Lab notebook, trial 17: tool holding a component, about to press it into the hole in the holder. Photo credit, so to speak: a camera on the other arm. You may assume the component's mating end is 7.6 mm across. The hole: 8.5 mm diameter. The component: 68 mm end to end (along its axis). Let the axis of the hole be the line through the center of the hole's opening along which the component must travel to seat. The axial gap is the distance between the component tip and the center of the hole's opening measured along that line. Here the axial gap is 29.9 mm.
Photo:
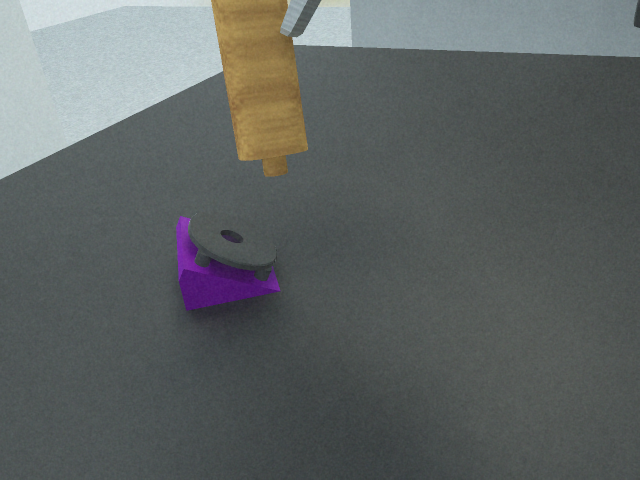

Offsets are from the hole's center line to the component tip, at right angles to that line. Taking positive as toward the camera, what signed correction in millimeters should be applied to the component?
-7.8 mm

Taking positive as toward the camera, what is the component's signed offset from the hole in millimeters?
+7.8 mm

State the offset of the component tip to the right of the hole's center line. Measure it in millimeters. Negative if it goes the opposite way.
5.6

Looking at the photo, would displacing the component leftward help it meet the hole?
Yes

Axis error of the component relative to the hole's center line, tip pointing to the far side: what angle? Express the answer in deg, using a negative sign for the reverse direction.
-9

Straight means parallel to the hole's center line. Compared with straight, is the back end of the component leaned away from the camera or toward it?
Away from the camera

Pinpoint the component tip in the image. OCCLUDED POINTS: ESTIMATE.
(276, 174)

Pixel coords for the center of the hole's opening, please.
(232, 236)

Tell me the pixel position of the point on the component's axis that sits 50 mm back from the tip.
(250, 6)

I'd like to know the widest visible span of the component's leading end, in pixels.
24 px

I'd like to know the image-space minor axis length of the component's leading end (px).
4 px

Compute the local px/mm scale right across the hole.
2.9

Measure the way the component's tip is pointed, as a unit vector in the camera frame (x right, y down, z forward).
[0.13, 0.95, 0.27]

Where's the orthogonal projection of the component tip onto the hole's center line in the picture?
(263, 160)

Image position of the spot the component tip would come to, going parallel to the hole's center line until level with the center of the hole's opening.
(243, 251)
